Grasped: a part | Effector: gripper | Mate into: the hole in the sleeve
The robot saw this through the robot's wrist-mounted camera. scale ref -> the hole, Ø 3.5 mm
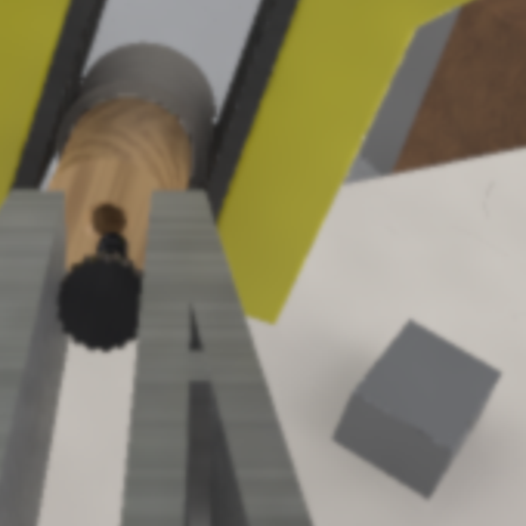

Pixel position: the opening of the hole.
(107, 223)
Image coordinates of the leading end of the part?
(113, 246)
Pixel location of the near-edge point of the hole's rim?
(112, 207)
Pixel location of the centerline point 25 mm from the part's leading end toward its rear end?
(103, 304)
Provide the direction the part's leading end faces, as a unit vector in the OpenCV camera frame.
[-0.04, -0.02, 1.00]
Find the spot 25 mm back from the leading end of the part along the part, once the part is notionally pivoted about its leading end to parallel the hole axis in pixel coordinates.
(67, 388)
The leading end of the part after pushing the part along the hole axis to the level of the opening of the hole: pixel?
(117, 232)
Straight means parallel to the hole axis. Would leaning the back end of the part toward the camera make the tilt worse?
Yes
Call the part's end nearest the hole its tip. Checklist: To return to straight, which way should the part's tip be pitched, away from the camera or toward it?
The tip should be pitched 17° toward the camera.
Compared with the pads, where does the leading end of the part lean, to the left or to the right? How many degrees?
left, 2 deg
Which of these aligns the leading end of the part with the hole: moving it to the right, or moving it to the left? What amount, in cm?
left, 0.12 cm
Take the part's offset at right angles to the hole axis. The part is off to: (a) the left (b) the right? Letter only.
b
